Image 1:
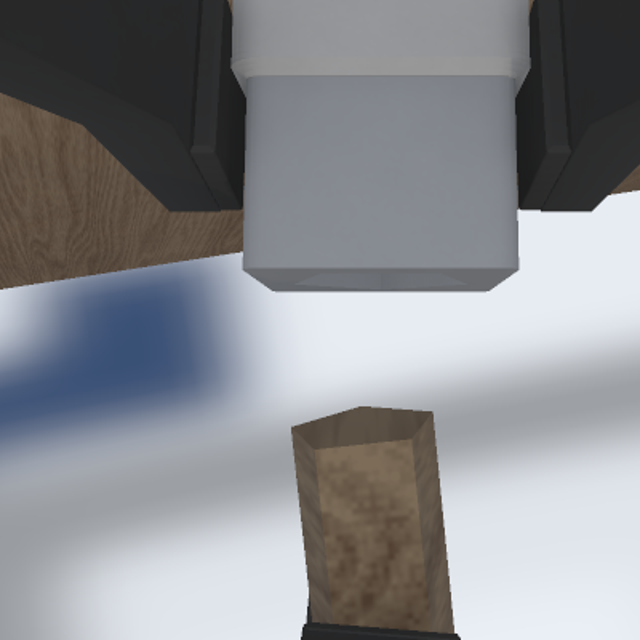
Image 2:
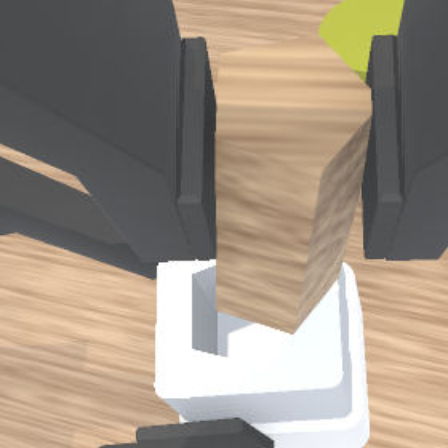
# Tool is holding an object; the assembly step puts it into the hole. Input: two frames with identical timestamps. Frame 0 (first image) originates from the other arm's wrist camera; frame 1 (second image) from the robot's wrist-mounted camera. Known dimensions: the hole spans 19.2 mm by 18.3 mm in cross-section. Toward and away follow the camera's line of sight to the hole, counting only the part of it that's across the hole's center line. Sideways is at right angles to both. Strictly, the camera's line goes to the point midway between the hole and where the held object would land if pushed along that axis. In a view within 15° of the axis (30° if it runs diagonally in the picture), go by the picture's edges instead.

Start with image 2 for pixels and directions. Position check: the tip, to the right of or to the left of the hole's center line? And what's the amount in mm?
right, 5.0 mm
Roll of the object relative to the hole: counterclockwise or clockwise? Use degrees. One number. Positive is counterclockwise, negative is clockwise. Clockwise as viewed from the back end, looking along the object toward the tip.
-1
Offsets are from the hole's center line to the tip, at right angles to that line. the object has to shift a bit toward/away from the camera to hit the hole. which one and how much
away, 4.4 mm
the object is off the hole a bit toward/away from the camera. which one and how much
toward, 4.4 mm
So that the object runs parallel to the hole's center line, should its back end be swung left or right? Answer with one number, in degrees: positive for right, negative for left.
-14
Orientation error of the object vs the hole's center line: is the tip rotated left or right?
left
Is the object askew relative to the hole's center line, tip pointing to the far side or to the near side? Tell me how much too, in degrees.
near side, 1°
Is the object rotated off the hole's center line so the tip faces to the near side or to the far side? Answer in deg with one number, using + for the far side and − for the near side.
-1
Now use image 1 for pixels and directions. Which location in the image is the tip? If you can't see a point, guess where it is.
x=362, y=425
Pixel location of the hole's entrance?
x=380, y=281
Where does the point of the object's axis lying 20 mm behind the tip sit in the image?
x=380, y=598
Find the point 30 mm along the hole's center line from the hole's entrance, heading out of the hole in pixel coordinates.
x=380, y=573
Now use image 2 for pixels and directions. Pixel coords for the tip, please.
x=271, y=276
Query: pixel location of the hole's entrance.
x=246, y=306
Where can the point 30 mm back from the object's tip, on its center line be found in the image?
x=287, y=133
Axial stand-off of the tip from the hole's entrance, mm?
15.6 mm
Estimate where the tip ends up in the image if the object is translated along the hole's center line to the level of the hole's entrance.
x=289, y=316
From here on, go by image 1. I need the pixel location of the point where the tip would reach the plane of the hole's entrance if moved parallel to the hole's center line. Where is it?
x=362, y=286
